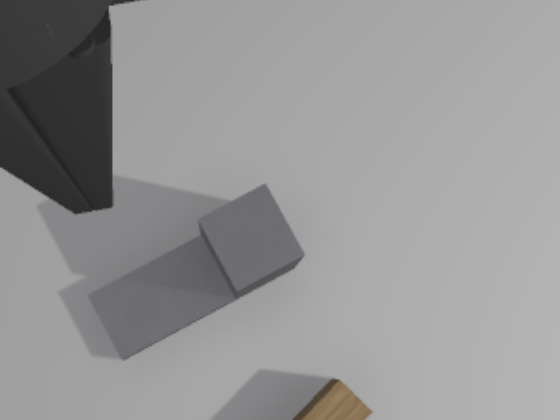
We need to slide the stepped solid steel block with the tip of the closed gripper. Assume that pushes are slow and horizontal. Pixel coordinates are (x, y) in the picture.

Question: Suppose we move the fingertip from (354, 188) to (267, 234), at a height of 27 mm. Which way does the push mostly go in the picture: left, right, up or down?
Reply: left

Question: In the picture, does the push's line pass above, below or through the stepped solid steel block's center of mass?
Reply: Through it

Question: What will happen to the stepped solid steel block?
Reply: It slides along with almost no turn.
